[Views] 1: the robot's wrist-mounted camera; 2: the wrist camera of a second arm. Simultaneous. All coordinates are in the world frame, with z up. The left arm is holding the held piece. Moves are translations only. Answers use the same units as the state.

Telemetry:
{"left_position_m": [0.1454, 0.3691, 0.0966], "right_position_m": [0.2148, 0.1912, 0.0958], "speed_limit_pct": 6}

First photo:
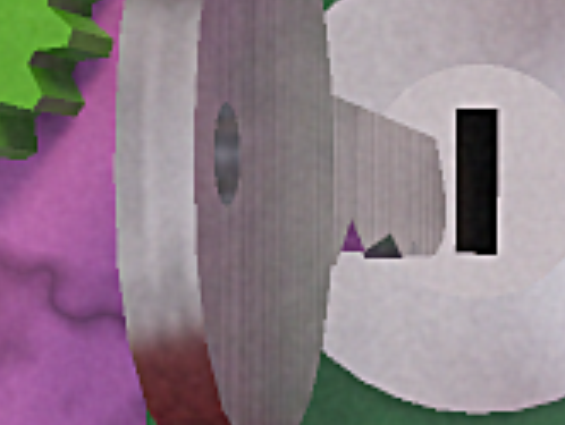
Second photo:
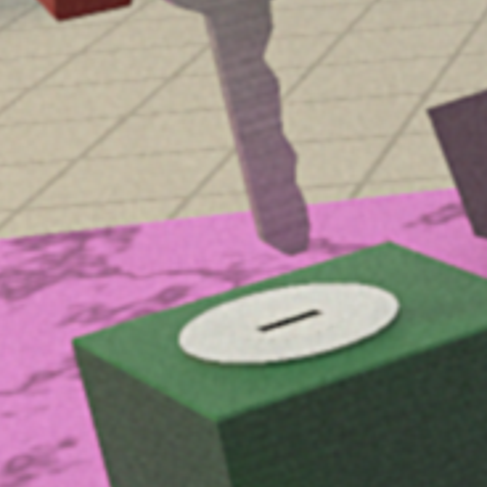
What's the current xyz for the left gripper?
[0.1454, 0.3691, 0.0966]

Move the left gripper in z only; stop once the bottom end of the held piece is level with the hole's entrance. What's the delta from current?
[0.0000, 0.0000, -0.0093]

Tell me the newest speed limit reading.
6%
